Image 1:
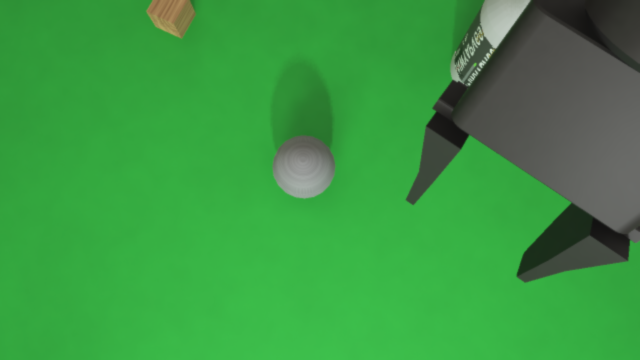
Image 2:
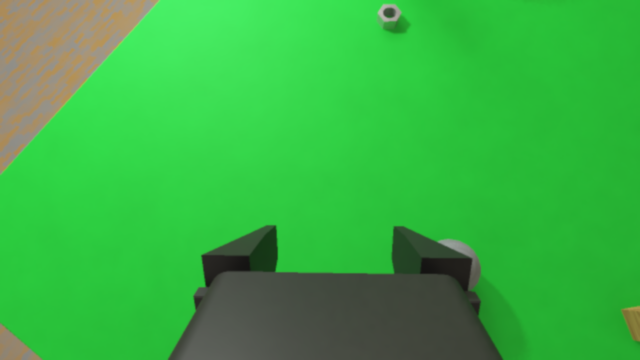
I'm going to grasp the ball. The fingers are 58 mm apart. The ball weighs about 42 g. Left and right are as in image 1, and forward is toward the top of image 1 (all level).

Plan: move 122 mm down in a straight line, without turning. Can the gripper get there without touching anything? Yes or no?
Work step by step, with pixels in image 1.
Path of the gripper's tip: [468, 229] to [420, 247]
Height above the table: 183 mm to 61 mm
Nothing is in the way.
Answer: Yes
